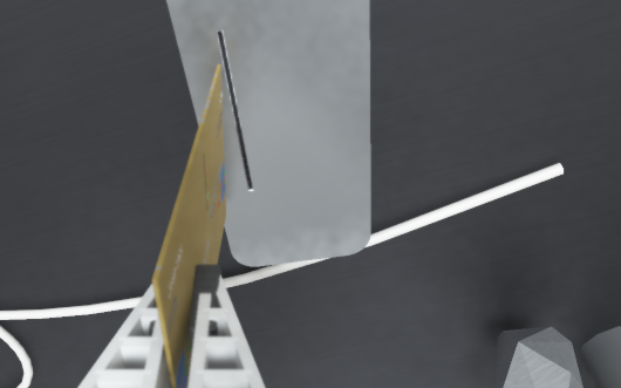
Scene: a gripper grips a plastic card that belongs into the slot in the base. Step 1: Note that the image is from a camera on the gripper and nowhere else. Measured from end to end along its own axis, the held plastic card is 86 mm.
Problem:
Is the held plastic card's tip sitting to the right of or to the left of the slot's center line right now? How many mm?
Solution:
4.2 mm left
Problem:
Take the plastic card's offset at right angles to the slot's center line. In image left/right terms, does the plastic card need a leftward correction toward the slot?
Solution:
No
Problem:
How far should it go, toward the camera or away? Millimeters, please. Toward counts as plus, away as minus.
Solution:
+7.7 mm
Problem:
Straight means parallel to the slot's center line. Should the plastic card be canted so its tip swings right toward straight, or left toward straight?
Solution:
Left
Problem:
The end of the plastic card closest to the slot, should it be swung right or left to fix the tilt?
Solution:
It should be swung left.
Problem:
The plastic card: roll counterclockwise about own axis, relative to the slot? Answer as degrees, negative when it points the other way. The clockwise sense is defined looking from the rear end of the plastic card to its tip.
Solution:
-10
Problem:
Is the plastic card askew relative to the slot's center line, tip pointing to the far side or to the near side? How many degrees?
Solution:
1° to the near side
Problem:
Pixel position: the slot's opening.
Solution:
(237, 119)
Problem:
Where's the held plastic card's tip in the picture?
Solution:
(222, 147)
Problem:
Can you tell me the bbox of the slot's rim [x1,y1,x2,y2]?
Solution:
[218, 35, 252, 187]
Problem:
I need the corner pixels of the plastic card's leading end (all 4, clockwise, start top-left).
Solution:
(217, 69), (221, 69), (226, 211), (223, 211)
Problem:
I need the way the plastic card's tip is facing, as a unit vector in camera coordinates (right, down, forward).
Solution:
[0.09, -0.70, 0.71]
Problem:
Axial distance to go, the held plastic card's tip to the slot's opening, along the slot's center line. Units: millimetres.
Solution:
4.5 mm
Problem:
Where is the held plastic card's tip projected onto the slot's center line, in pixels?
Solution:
(236, 126)
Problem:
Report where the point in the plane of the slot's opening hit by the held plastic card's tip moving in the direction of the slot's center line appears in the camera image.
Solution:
(223, 140)
